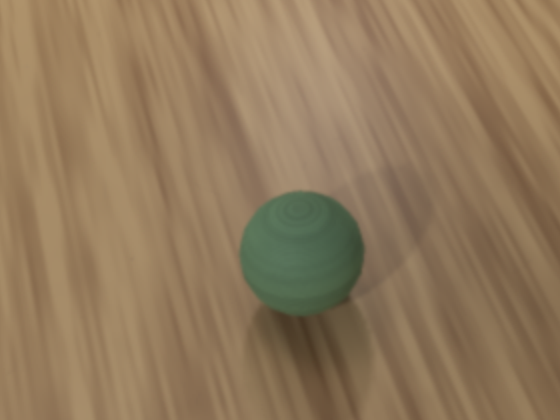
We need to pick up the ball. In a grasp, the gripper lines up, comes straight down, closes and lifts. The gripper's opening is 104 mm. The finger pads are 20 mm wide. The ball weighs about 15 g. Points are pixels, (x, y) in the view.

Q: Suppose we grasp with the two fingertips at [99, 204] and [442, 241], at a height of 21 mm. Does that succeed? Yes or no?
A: Yes
